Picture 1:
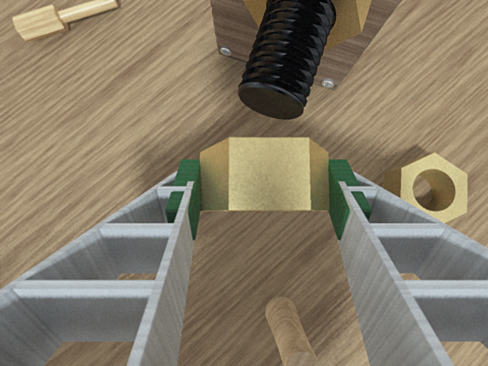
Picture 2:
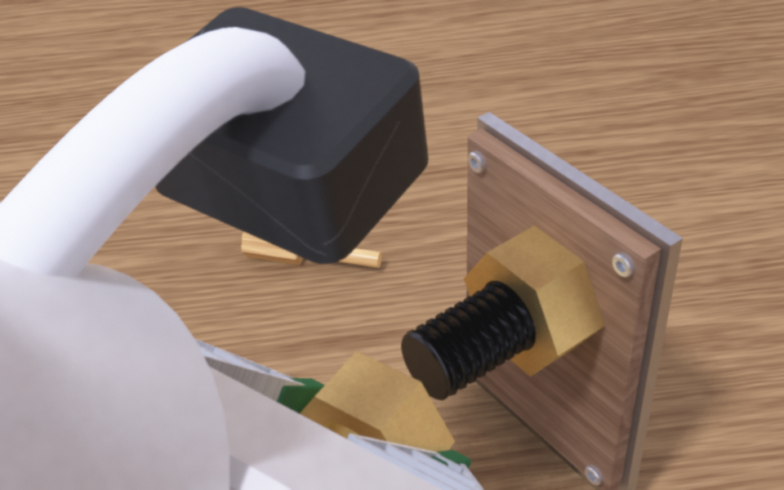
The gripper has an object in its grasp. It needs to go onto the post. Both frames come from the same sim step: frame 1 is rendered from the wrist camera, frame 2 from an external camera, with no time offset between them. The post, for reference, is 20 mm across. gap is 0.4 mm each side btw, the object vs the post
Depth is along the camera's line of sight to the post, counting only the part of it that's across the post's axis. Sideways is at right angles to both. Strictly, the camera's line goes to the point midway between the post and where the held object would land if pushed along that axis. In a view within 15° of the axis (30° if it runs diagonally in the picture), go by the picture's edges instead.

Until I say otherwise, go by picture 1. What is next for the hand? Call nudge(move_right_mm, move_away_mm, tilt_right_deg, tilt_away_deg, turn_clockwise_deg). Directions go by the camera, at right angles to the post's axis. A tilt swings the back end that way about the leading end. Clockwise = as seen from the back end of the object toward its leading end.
nudge(-2.8, -4.1, -19, 0, 0)

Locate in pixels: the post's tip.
(269, 104)

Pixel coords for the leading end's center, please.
(264, 151)

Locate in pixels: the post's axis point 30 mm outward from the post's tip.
(234, 207)

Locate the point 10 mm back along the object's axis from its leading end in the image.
(264, 186)

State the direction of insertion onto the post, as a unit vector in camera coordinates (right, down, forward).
[0.32, -0.94, 0.11]

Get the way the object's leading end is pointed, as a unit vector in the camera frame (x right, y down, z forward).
[0.00, -0.99, 0.11]

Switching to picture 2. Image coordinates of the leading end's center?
(392, 408)

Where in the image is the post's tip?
(423, 367)

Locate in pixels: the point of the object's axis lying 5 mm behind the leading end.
(380, 422)

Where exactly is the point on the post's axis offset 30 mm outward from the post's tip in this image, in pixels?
(325, 427)

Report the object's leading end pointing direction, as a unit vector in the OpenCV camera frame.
[0.56, -0.57, 0.60]

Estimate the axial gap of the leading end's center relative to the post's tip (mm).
12

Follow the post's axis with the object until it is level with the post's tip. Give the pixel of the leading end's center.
(430, 385)

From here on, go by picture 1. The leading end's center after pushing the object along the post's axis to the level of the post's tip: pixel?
(276, 113)
